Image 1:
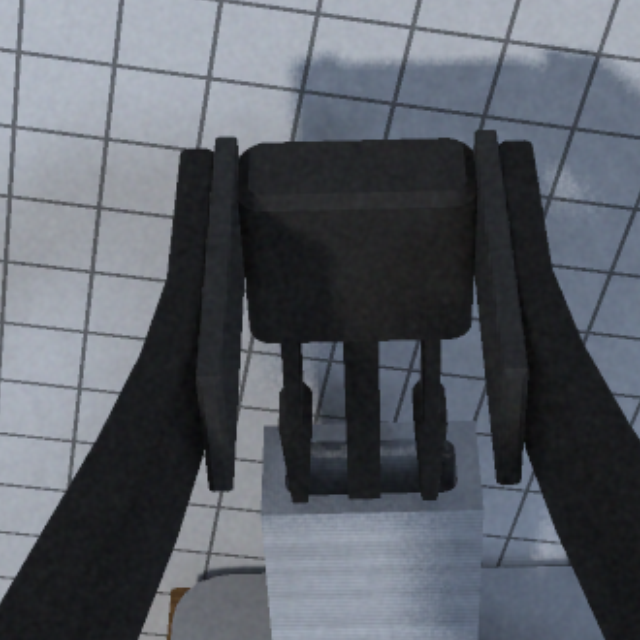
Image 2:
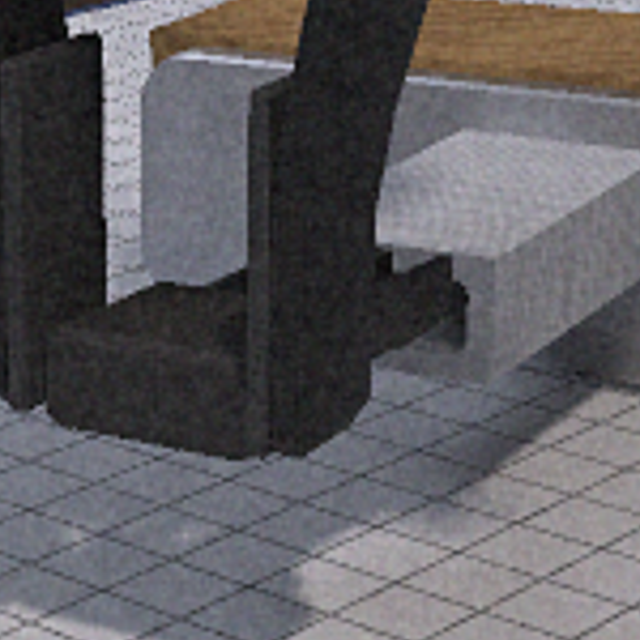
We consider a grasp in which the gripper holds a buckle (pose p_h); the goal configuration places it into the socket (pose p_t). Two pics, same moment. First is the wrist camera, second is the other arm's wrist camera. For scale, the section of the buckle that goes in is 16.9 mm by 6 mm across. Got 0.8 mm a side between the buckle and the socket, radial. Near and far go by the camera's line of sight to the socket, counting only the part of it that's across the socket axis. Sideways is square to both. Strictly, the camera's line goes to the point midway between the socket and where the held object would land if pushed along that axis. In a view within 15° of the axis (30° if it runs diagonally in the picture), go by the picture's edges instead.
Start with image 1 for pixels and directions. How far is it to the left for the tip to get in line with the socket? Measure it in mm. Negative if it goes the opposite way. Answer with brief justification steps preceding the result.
Tip at [364, 479], socket at [370, 466]
Gap along the axis ≈ 2.2 mm
Pushed straight in, it lands at [364, 492]
Its miss has a component of 6.9 px to the left
Scale that way ≈ 9.31 px/mm
Offset = 6.9 / 9.31 = 0.7 mm
So: -0.7

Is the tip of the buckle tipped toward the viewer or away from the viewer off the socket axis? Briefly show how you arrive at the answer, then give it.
If it were straight, the buckle would be seen about 40° from end-on
It's seen about 38° from end-on
Its back end leans 40 - 38 = 2° toward the viewer, so its tip points away from the viewer
So: away

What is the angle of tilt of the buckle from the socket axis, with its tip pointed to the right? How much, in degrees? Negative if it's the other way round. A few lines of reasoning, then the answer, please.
Tip at [364, 479]
30 mm back along its center line: [359, 278]
If it were straight, that would be at [358, 269]
The difference has a component of 0.4 px to the right
At about 10.68 px/mm, that's 0.4 / 10.68 = 0.0 mm
Its back end leans asin(0.0 / 30) = 0° that way
So: 0

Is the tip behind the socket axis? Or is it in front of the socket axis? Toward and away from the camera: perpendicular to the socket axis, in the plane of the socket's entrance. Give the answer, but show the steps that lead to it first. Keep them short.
Image 1: tip at [364, 479], socket at [370, 466]
Image 2: tip at [378, 277], socket at [380, 305]
Let g be the gap along the axis, d the offset away from image 1's camera, and s the offset to the right in image 1
s ≈ -0.7 mm
In image 1 it looks -1.3 mm out along the axis: 0.65 g + 0.76 d = -1.3
In image 2 it looks -2.4 mm across the axis (down is positive): 0.81 d - 0.59 s = -2.4
Solving: g = 2.1 mm, d = -3.5 mm
So: in front
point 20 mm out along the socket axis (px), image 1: [368, 335]
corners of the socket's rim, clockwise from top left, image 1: [286, 442], [453, 438], [458, 491], [285, 496]
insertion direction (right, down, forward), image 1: [0.02, 0.77, 0.64]
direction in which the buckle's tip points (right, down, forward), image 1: [0.02, 0.74, 0.67]
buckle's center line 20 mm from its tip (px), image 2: [279, 327]
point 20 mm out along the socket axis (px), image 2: [282, 364]
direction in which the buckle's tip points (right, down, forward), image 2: [0.56, -0.34, 0.75]
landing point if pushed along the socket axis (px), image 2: [388, 271]
